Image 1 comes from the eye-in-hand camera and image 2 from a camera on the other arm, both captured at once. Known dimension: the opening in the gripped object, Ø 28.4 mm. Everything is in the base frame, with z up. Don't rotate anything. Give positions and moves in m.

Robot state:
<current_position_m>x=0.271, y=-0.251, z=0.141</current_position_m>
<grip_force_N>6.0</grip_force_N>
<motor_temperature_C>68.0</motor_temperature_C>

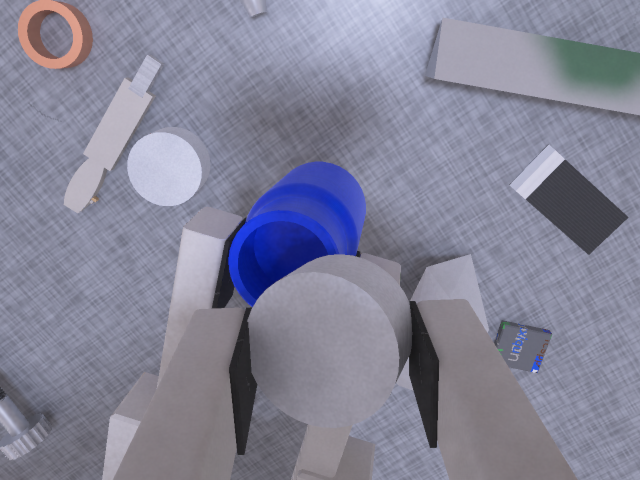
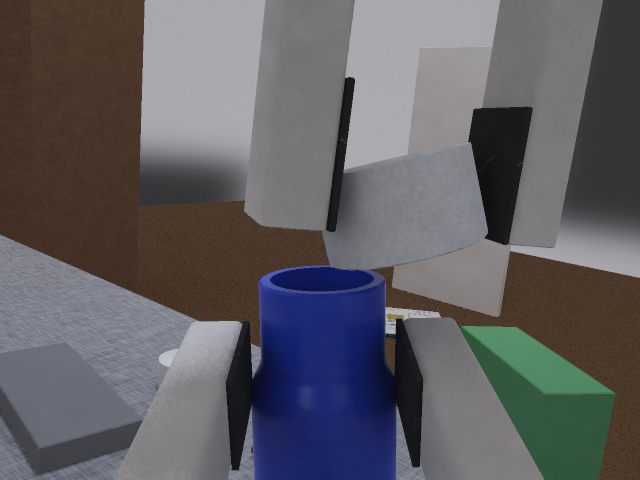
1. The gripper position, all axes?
x=0.271, y=-0.251, z=0.141
